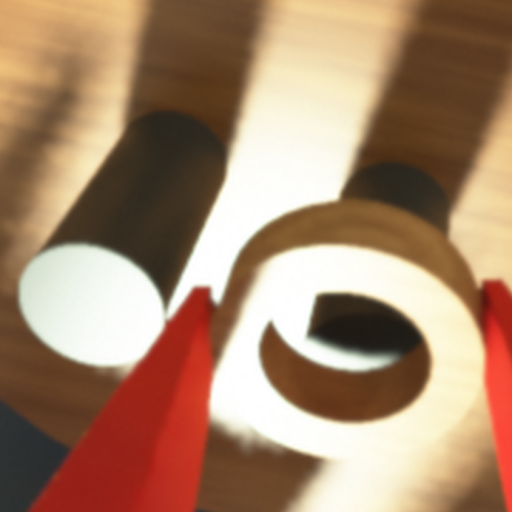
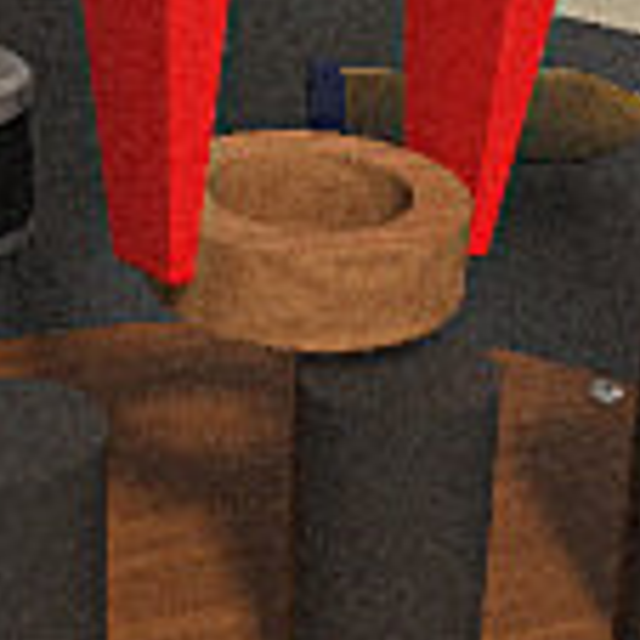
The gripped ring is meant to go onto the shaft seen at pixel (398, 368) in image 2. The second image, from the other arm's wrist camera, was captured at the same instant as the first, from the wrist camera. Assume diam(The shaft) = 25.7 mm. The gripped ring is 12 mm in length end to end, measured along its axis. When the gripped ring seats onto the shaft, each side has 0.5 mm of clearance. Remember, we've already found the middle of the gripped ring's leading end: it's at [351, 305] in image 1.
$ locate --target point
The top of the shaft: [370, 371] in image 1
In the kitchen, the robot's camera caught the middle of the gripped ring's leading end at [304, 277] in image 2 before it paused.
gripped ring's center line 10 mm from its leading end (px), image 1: [345, 348]
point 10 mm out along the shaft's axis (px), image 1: [364, 413]
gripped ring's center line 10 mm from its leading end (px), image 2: [309, 207]
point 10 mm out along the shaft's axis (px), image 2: [403, 294]
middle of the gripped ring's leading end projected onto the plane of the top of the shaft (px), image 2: [302, 315]
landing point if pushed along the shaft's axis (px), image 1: [355, 285]

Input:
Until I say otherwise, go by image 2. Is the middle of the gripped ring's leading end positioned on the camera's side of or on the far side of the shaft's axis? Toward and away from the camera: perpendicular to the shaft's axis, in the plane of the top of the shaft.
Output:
far side

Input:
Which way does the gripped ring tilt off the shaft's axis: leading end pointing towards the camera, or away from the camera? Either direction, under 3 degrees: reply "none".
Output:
none

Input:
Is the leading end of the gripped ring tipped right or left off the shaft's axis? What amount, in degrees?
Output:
left, 2.0 degrees

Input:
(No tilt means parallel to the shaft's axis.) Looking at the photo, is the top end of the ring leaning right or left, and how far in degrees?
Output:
Right, 2.0°

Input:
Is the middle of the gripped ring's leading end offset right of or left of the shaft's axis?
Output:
left

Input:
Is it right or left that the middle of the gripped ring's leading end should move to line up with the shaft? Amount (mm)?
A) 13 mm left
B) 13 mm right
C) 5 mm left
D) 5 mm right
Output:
B

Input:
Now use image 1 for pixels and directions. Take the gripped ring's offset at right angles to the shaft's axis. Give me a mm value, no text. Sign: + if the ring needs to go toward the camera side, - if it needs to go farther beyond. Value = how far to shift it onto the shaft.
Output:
-18

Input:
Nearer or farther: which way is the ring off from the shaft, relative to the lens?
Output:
Nearer

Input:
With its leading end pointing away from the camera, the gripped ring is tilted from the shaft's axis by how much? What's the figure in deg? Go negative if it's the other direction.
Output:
-1.6
